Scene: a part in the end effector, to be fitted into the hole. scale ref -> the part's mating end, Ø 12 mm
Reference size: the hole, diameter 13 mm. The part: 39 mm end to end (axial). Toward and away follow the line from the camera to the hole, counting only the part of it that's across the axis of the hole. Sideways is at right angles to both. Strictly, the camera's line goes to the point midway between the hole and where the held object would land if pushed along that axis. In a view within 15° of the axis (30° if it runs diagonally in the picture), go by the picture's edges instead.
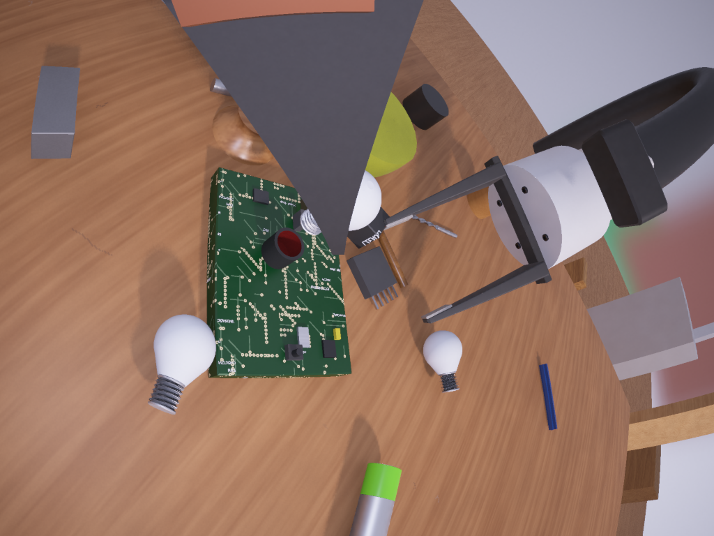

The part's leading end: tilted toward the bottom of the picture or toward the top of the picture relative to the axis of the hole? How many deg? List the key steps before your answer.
Leading end at (310, 222)
30 mm back along its center line: (354, 195)
If it were straight, that would be at (354, 191)
The difference has a component of 2.8 px toward the bottom of the picture
At about 2.58 px/mm, that's 2.8 / 2.58 = 1.1 mm
Its back end leans asin(1.1 / 30) = 2° that way, so its leading end points toward the top of the picture
=> 2° up
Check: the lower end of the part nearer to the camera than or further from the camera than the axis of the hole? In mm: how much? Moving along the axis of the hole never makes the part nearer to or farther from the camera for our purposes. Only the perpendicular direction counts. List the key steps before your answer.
Leading end at (310, 222), hole at (289, 243)
Gap along the axis ≈ 14.8 mm
Pushed straight in, it lands at (293, 235)
Its miss has a component of 7.3 px further from the camera
Scale that way ≈ 1.66 px/mm
Offset = 7.3 / 1.66 = 4.4 mm
=> 4.4 mm further
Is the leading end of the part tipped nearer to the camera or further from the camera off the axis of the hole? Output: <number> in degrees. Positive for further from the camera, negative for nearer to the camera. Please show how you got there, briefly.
If it were straight, the part would be seen about 44° from end-on
It's seen about 41° from end-on
Its back end leans 44 - 41 = 3° nearer to the camera, so its leading end points further from the camera
=> 3
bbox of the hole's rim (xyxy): [277, 230, 301, 256]
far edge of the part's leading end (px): (318, 217)
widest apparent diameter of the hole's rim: 28 px
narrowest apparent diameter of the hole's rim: 22 px
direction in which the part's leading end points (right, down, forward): [-0.64, 0.28, 0.72]
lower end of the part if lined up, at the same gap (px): (307, 230)
